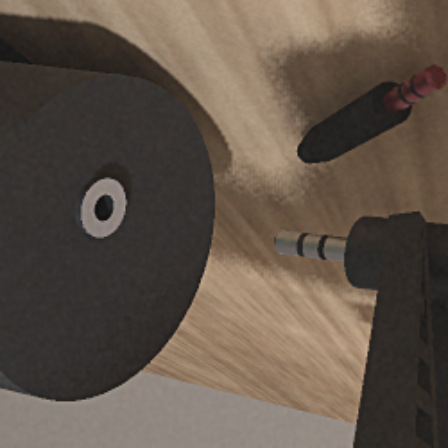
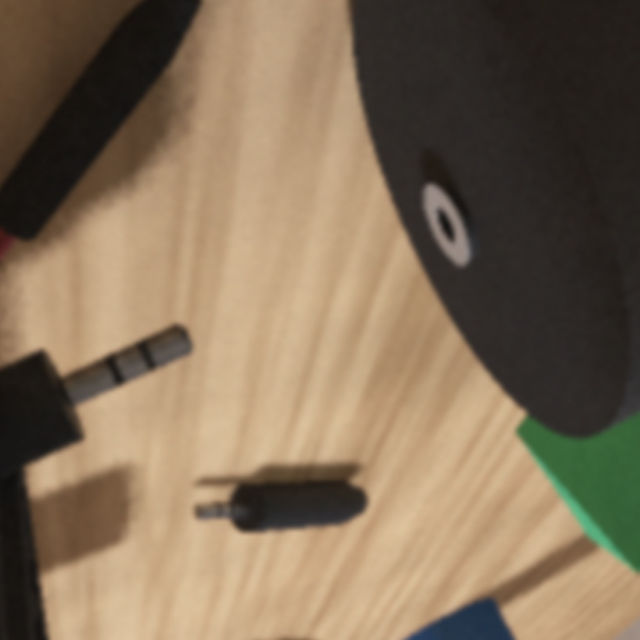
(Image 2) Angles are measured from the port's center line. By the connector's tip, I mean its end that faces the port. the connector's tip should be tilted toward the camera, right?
no
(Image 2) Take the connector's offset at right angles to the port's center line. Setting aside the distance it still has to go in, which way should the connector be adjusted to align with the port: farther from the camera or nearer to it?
Farther
